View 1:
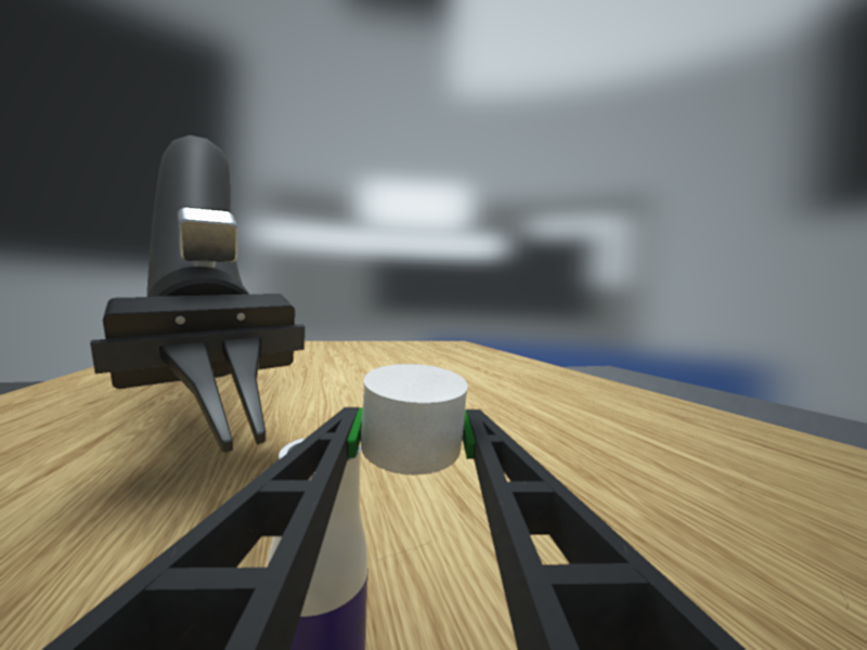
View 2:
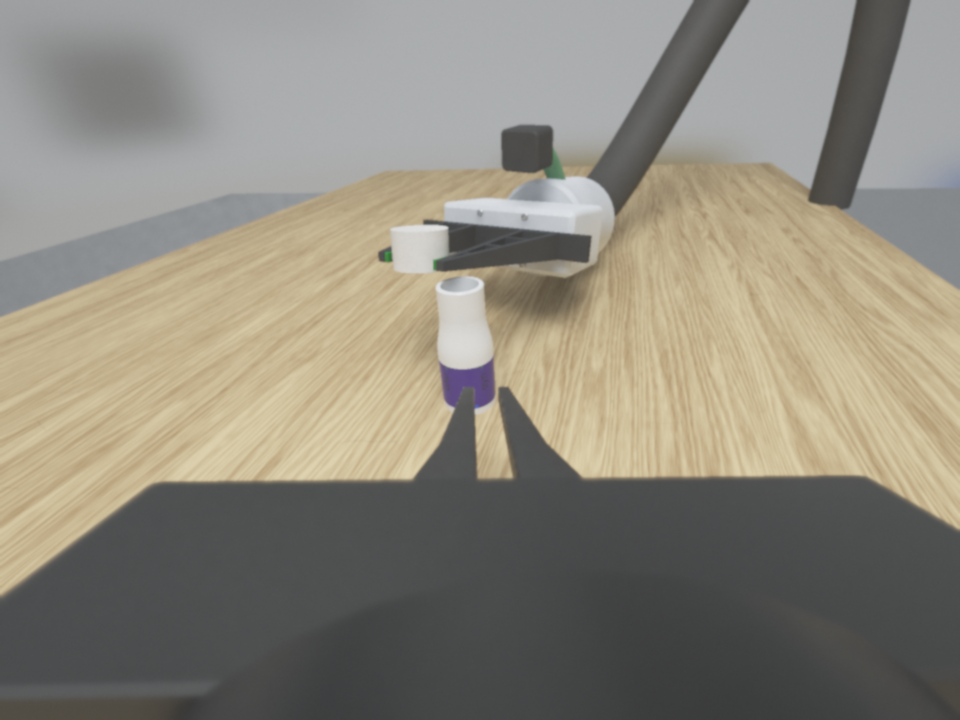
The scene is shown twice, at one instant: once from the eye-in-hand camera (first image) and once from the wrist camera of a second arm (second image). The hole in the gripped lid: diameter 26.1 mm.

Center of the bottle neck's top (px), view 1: (321, 448)
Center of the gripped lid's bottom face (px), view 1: (411, 445)
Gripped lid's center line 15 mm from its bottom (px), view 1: (414, 398)
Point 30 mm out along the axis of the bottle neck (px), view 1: (323, 352)
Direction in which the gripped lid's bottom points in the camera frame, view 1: [-0.09, 0.98, 0.19]
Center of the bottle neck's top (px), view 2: (459, 284)
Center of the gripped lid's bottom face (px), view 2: (421, 268)
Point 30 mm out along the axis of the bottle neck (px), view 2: (454, 224)
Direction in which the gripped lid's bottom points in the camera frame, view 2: [0.02, 0.93, 0.38]
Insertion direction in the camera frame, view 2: [0.06, 0.86, 0.51]
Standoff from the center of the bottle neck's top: 3.3 mm
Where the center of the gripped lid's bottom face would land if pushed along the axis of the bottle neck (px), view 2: (422, 274)
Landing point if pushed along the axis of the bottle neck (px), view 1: (410, 456)
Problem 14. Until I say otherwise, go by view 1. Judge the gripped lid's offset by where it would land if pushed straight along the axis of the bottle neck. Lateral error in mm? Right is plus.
26.9 mm
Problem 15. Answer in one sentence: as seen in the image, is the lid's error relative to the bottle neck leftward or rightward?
Its error is rightward.
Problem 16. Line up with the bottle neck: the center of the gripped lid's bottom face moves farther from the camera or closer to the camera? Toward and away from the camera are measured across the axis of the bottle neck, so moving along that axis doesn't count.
Farther
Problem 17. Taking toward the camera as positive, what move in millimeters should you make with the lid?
-8.5 mm
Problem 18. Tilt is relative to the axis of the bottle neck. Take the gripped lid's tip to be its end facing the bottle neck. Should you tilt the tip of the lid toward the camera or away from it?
toward
